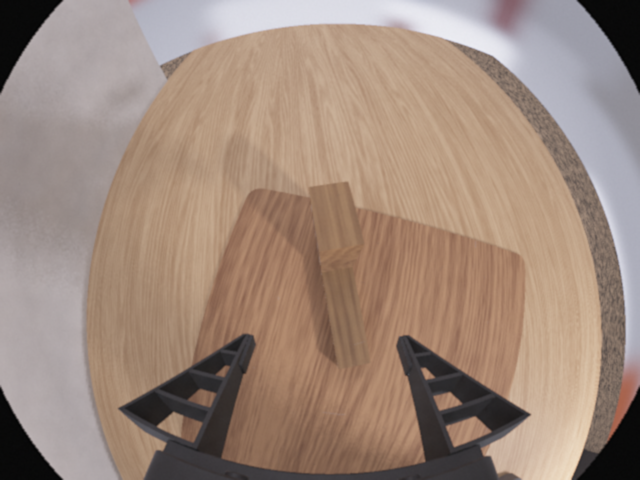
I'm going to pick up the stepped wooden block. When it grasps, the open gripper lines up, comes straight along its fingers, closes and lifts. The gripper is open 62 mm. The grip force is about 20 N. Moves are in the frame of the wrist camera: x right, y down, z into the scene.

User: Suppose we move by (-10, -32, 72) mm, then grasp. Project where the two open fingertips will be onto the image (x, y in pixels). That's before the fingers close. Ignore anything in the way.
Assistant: (268, 256) and (353, 257)

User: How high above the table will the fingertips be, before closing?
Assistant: 33 mm

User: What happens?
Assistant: A finger hits the stepped wooden block on the way in.
